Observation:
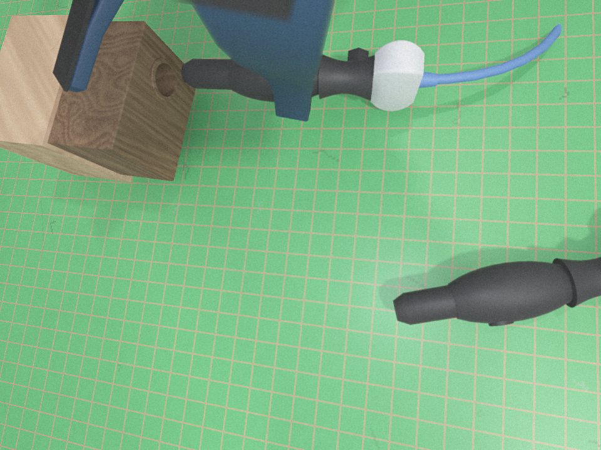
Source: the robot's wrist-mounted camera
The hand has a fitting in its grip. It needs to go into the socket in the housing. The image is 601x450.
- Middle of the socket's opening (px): [165, 80]
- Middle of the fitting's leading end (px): [185, 73]
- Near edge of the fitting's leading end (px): [181, 73]
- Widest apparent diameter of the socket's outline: 34 px
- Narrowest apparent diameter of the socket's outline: 20 px
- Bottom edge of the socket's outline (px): [167, 96]
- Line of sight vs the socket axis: 53.6°
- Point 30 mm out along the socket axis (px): [239, 83]
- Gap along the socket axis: 7.6 mm
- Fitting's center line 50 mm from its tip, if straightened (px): [317, 78]
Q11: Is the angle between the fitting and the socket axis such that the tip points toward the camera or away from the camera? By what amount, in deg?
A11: Toward, 9.6°
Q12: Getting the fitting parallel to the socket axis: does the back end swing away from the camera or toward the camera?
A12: Toward
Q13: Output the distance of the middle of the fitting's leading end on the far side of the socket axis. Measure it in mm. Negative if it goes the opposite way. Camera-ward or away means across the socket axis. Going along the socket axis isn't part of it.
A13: 1.4
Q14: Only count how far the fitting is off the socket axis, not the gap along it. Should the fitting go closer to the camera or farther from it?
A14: Closer
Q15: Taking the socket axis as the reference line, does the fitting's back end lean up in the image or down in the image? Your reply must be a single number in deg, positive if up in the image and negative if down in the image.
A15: 0.7
